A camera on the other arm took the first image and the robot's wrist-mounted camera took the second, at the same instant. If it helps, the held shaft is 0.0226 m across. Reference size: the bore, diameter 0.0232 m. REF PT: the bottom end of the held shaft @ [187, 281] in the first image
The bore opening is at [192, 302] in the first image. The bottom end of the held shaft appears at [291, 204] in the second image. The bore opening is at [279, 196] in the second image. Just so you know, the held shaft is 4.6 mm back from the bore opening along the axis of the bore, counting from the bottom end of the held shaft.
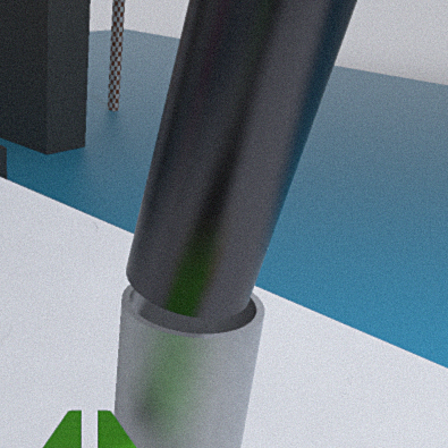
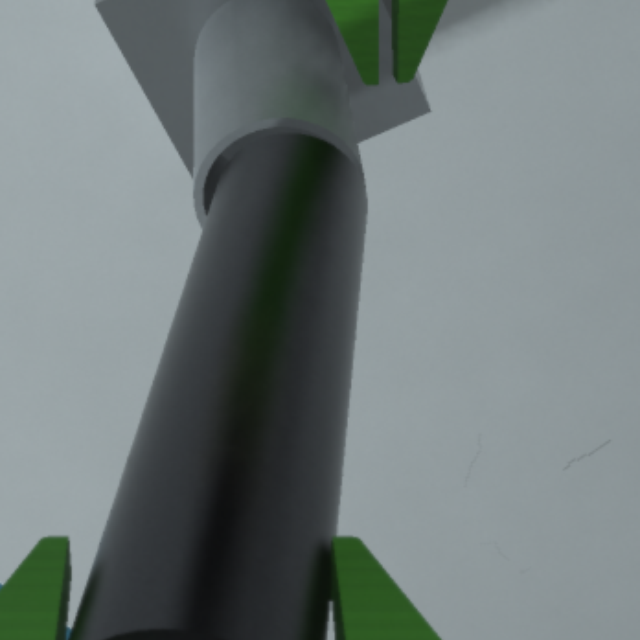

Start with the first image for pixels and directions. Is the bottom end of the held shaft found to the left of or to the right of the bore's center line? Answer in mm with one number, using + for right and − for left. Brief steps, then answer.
Tip at [187, 281], bore at [192, 302]
Gap along the axis ≈ 4.6 mm
Pushed straight in, it lands at [185, 304]
Its miss has a component of 7.3 px left
Scale that way ≈ 5.52 px/mm
Offset = 7.3 / 5.52 = 1.3 mm
Answer: -1.3
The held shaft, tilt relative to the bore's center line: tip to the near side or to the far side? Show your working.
If it were straight, the held shaft would be seen about 65° from end-on
It's seen about 61° from end-on
Its back end leans 65 - 61 = 4° to the near side, so its tip points to the far side
Answer: far side
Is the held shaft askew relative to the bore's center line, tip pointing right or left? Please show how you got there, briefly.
Tip at [187, 281]
30 mm back along its center line: [235, 119]
If it were straight, that would be at [207, 111]
The difference has a component of 29.0 px right
At about 6.45 px/mm, that's 29.0 / 6.45 = 4.5 mm
Its back end leans asin(4.5 / 30) = 9° that way, so its tip points left
Answer: left
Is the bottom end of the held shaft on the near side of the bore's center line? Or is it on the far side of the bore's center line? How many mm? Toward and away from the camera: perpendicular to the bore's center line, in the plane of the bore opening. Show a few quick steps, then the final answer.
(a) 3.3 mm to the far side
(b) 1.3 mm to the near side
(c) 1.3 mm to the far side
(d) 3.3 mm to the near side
The first image: tip at [187, 281], bore at [192, 302]
The second image: tip at [291, 204], bore at [279, 196]
Let g be the gap along the axis, d the offset away from the first image's camera, and s the offset to the right in the first image
s ≈ -1.3 mm
In the first image it looks 3.5 mm out along the axis: 0.89 g + 0.45 d = 3.5
In the second image it looks 1.4 mm out along the axis: 0.49 g + 0.85 d - 0.19 s = 1.4
Solving: g = 4.6 mm, d = -1.3 mm
Answer: b
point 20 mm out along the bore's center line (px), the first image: [205, 197]
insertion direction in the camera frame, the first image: [-0.04, 0.87, 0.49]
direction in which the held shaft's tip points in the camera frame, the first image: [-0.17, 0.81, 0.56]
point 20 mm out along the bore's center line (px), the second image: [286, 266]
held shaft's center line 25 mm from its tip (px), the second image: [275, 281]
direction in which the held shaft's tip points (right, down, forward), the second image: [0.14, -0.50, 0.85]
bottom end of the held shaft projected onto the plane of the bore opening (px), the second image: [289, 189]
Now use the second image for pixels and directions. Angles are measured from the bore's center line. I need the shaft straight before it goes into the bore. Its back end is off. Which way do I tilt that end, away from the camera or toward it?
Away from the camera.
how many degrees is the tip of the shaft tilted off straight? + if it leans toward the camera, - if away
-6°
